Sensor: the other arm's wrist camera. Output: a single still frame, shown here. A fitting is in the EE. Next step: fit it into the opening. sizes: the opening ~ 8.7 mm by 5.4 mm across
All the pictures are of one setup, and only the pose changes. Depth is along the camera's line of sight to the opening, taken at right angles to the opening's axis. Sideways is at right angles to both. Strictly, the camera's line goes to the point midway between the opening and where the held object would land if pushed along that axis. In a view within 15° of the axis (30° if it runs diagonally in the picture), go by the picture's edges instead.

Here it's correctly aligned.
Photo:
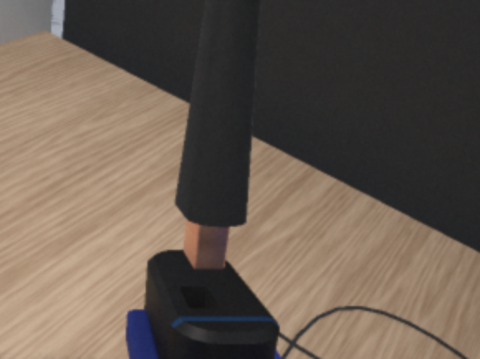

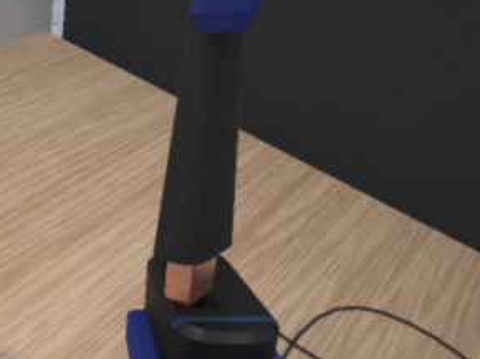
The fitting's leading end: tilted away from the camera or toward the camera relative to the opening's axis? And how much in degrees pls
away, 0.7 degrees

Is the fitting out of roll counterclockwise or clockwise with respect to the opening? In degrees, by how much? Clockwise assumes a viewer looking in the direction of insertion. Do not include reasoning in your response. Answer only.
clockwise, 41.6 degrees

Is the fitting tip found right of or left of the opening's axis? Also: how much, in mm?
left, 1.8 mm

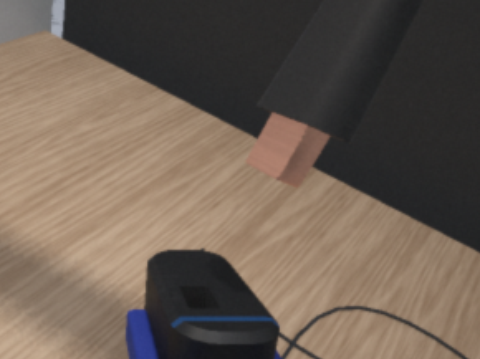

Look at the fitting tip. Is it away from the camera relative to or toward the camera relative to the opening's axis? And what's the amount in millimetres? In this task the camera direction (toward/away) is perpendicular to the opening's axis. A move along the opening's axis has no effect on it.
away, 3.4 mm

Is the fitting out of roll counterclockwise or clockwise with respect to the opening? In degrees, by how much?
counterclockwise, 17.8 degrees

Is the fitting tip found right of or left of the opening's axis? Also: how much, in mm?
right, 8.8 mm

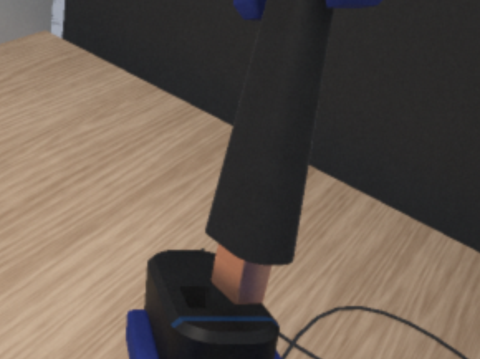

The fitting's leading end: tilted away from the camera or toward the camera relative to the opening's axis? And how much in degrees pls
away, 0.2 degrees

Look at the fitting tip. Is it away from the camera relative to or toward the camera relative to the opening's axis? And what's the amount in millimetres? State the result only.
toward, 2.5 mm

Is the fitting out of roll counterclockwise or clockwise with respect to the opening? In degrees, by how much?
counterclockwise, 11.8 degrees

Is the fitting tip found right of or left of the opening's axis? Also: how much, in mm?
right, 5.9 mm

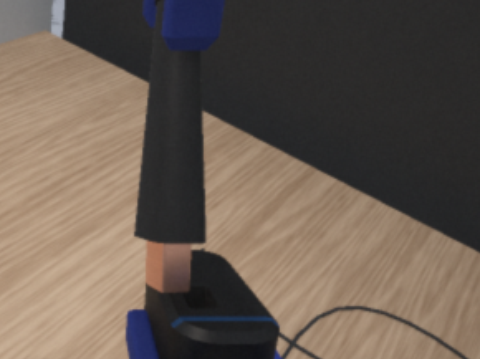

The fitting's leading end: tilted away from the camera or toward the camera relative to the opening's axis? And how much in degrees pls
toward, 13.6 degrees

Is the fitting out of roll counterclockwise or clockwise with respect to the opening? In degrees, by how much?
counterclockwise, 10.6 degrees

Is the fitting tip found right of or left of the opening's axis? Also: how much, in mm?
left, 5.6 mm

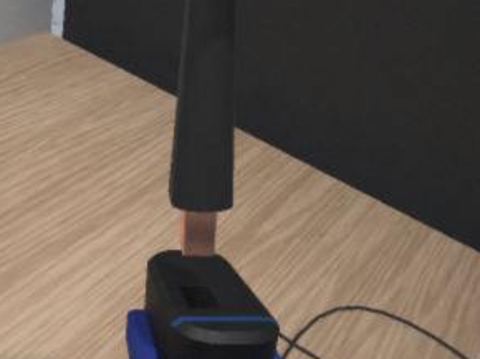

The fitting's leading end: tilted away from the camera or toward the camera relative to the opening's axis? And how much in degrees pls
away, 0.9 degrees

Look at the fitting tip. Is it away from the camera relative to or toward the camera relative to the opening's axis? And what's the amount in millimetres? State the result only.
toward, 0.8 mm

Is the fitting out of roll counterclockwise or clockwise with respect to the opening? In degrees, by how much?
clockwise, 7.7 degrees

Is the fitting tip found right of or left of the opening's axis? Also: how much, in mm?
left, 1.4 mm

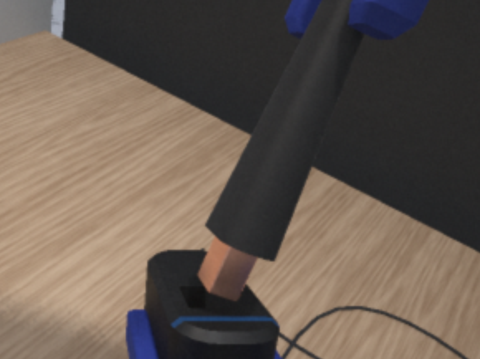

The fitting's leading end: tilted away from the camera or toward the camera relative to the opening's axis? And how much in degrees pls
toward, 9.7 degrees

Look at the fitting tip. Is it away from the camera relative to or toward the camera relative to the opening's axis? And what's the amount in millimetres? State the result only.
toward, 2.1 mm

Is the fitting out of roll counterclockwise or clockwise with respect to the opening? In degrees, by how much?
clockwise, 2.9 degrees

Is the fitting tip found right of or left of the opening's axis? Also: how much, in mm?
right, 2.7 mm

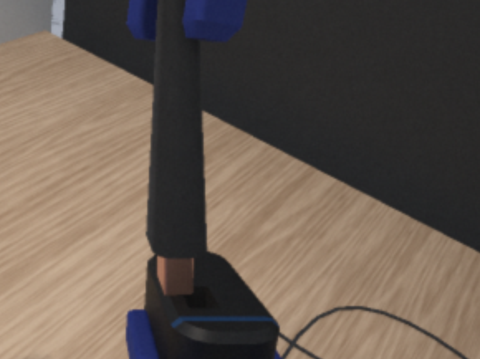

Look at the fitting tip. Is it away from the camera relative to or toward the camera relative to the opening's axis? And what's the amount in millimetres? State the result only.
away, 3.1 mm

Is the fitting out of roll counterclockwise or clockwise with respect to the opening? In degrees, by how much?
clockwise, 1.4 degrees

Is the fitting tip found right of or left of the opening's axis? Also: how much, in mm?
left, 4.4 mm
